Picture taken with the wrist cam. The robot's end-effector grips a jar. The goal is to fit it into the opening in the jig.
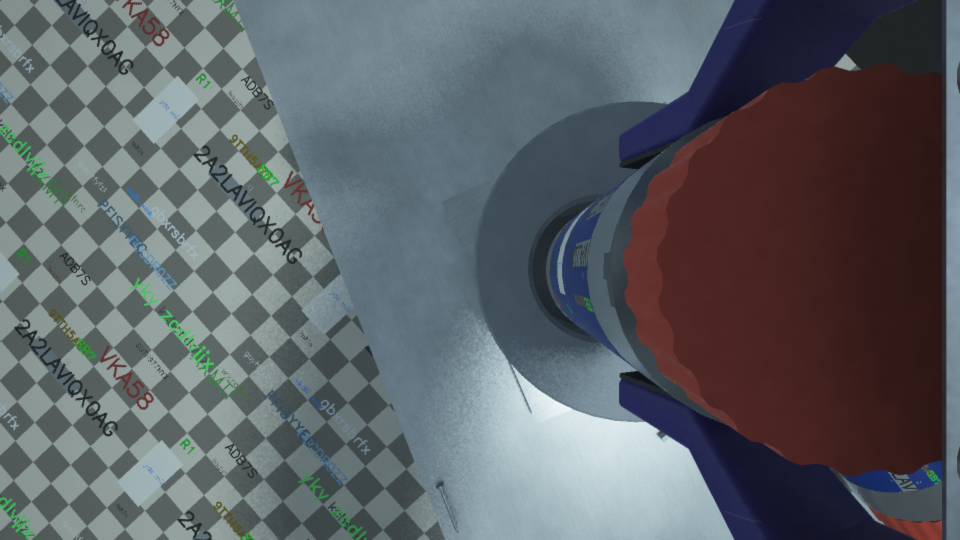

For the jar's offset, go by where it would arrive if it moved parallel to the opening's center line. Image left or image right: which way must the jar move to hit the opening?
Image right
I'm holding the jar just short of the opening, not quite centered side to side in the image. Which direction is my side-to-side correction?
Rightward.
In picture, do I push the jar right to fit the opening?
Yes
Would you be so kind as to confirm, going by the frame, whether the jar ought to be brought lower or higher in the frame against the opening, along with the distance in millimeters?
Higher, 0.6 mm
